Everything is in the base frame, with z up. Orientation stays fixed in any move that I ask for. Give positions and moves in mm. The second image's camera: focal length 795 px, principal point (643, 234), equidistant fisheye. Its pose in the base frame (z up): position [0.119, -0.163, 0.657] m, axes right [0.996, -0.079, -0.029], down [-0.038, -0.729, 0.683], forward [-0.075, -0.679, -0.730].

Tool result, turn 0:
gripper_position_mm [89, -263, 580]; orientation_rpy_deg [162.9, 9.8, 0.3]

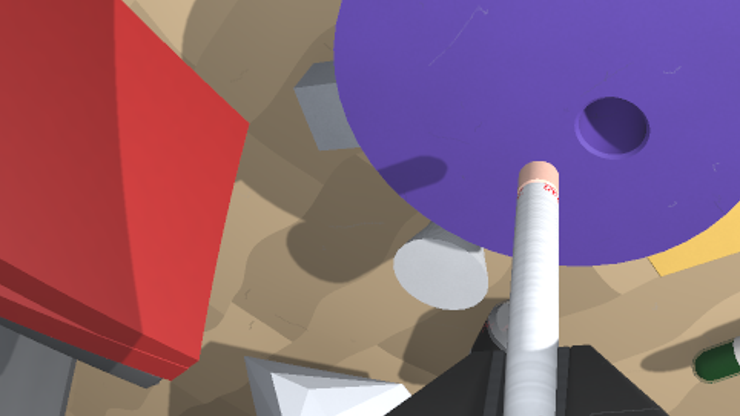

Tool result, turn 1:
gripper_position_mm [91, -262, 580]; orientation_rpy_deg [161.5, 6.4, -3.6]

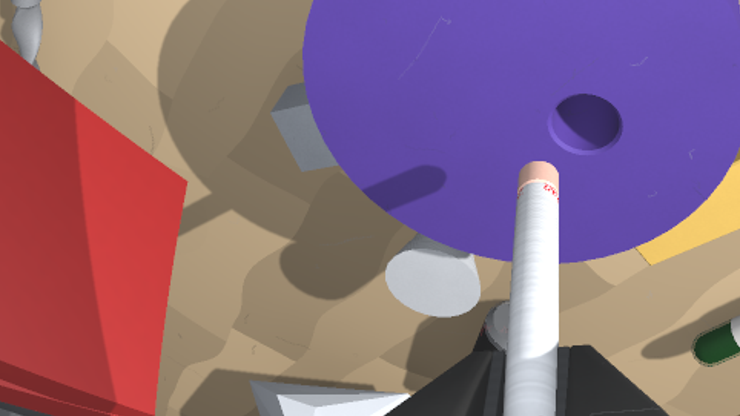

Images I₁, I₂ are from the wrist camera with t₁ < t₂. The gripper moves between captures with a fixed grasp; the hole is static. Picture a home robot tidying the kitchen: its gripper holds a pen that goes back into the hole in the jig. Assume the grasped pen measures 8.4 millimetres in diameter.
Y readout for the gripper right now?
-262 mm
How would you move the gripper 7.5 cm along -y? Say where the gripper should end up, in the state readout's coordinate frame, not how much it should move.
[91, -337, 580]
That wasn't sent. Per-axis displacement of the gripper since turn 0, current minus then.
[2, 1, 0]
